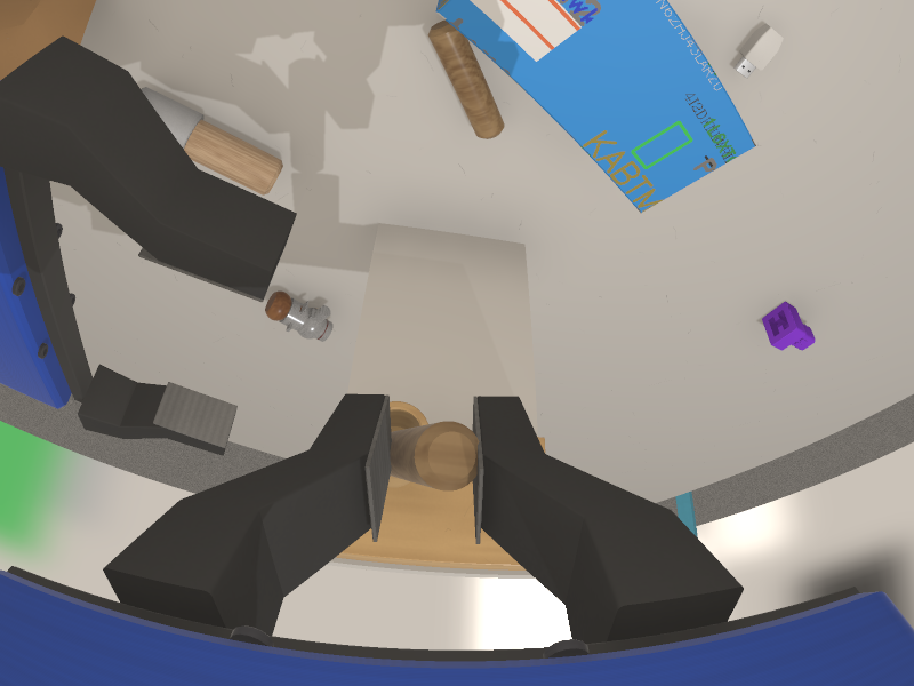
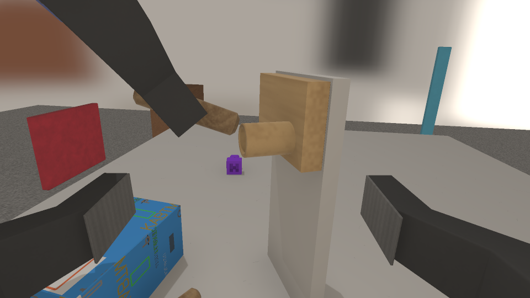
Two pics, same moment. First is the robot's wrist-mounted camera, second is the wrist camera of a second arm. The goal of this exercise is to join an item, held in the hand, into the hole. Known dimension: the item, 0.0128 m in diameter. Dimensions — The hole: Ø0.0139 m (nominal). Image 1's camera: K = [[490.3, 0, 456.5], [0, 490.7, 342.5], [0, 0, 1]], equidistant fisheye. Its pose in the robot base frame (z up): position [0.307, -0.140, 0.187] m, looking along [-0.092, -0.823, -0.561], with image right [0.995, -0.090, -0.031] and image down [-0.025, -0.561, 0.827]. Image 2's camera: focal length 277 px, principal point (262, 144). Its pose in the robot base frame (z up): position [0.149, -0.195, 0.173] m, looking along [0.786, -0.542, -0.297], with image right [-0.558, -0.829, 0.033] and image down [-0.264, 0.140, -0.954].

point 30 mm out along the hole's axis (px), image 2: (186, 144)
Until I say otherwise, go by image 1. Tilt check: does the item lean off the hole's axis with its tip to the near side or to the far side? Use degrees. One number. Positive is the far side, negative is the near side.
+19.5
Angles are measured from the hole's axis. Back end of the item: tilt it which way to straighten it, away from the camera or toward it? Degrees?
Away from the camera, 19.5°
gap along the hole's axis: 3 mm
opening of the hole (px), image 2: (242, 140)
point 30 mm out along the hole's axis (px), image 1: (405, 380)
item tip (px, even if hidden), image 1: (397, 453)
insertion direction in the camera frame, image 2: [0.94, -0.07, 0.32]
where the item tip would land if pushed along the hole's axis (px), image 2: (242, 125)
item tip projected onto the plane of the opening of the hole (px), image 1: (396, 457)
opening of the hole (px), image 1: (397, 429)
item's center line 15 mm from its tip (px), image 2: (210, 116)
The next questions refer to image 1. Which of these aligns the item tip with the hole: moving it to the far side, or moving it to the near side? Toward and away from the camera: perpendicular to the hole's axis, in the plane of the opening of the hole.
far side
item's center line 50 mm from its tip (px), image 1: (448, 456)
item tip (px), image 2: (236, 125)
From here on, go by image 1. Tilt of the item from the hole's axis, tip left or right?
left
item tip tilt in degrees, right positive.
-10.4
